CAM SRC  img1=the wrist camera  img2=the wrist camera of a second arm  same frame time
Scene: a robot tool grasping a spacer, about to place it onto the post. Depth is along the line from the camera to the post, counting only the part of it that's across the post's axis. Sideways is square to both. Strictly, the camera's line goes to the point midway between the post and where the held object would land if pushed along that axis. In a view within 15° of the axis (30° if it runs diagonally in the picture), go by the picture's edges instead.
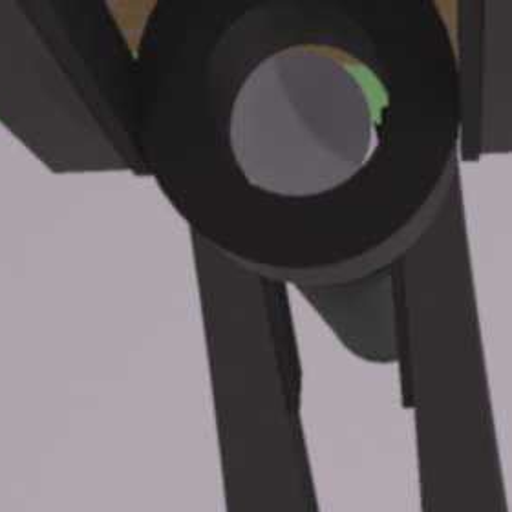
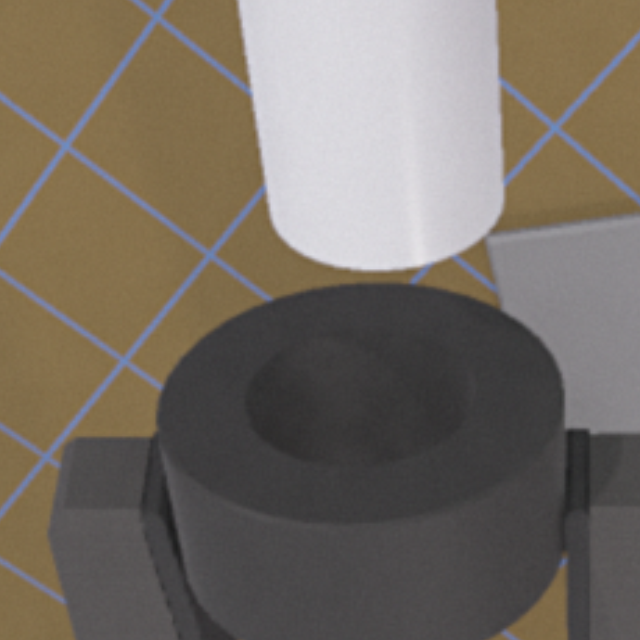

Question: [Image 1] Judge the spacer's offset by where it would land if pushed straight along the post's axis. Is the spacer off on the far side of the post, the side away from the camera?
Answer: No

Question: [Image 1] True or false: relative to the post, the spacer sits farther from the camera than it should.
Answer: False

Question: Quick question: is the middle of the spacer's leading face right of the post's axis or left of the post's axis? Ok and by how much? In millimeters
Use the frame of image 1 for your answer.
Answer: Right, 0.9 mm

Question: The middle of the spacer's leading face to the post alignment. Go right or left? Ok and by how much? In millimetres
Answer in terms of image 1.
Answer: Left, 0.9 mm

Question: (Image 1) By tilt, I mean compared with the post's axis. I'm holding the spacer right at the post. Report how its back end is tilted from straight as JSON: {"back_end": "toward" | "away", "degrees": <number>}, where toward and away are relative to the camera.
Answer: {"back_end": "toward", "degrees": 2}

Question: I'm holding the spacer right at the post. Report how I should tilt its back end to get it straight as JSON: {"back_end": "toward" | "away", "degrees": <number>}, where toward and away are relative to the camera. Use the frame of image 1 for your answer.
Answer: {"back_end": "away", "degrees": 2}
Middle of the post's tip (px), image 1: (300, 127)
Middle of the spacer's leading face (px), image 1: (312, 133)
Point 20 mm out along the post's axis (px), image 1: (271, 63)
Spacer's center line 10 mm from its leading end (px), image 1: (299, 106)
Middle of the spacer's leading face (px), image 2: (360, 394)
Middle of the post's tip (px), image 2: (387, 201)
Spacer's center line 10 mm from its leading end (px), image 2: (372, 506)
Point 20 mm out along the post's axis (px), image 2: (409, 438)
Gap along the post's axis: 12.5 mm
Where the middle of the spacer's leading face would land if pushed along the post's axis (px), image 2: (341, 238)
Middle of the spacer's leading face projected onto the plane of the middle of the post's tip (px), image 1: (326, 167)

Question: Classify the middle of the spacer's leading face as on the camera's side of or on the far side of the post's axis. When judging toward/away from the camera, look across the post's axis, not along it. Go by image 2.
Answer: Camera's side

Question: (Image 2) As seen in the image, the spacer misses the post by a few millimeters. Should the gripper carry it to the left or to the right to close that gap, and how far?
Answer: To the right, 3.2 mm

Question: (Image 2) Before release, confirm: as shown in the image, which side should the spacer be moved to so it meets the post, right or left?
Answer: Right
